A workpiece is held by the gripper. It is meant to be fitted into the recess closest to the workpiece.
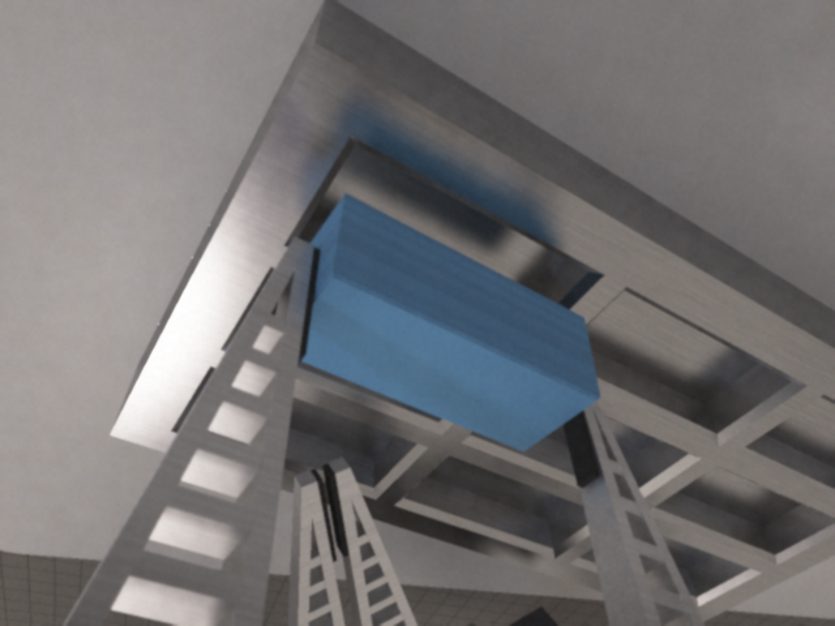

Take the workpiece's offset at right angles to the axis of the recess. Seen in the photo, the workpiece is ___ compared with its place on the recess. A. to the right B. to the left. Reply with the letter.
B
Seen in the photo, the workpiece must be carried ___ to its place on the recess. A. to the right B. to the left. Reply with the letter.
A
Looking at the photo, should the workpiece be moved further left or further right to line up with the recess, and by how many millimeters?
Further right, 2 mm
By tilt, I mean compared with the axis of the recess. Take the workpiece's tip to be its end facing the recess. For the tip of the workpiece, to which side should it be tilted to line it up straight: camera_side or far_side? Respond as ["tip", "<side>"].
["tip", "far_side"]
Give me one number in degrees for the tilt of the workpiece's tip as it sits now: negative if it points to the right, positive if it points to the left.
-3.2°
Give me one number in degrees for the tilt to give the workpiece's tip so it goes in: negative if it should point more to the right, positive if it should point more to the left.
+3.2°
